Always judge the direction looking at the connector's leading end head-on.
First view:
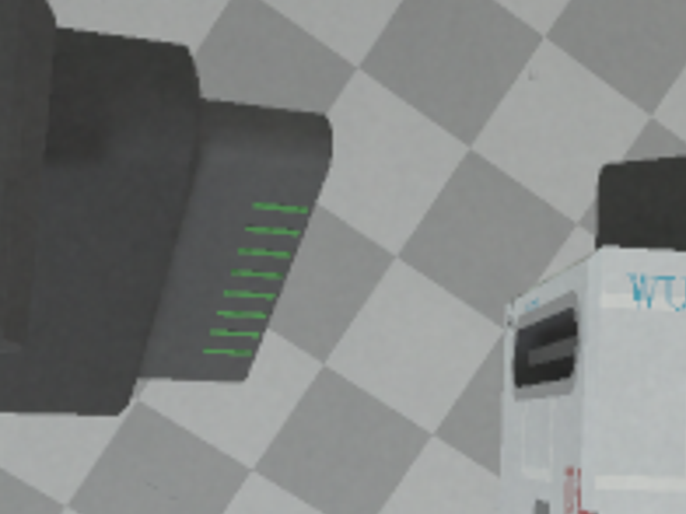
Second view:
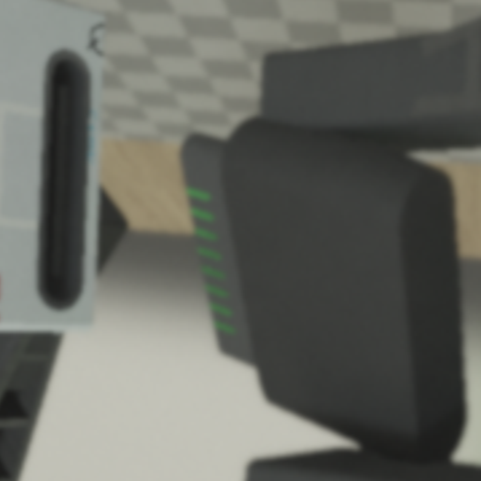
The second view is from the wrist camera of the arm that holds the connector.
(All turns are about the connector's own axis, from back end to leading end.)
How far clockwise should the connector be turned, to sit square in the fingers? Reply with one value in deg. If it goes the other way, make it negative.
-31
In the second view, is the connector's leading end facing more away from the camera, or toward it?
Away
